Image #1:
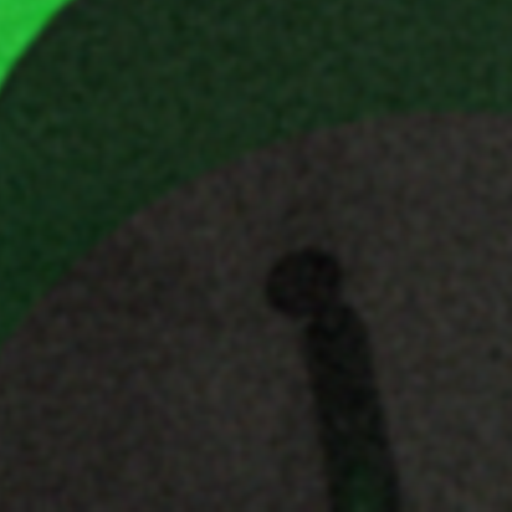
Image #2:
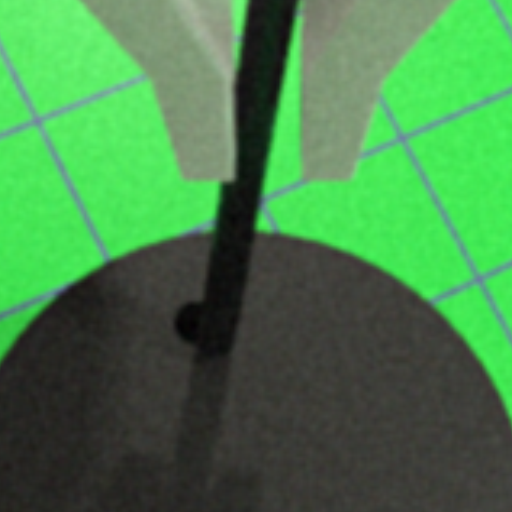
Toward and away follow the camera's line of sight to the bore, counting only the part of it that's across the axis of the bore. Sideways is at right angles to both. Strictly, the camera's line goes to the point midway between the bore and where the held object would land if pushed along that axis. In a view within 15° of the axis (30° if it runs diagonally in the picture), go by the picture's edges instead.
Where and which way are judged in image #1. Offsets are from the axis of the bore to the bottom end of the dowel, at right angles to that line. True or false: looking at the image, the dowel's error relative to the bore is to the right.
True
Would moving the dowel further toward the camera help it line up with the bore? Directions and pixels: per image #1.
Yes
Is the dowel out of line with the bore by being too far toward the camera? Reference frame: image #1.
No
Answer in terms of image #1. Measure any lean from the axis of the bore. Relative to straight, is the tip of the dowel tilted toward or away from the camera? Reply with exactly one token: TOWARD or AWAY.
AWAY
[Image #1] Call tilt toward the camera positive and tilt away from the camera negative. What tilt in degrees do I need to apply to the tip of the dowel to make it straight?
+16°
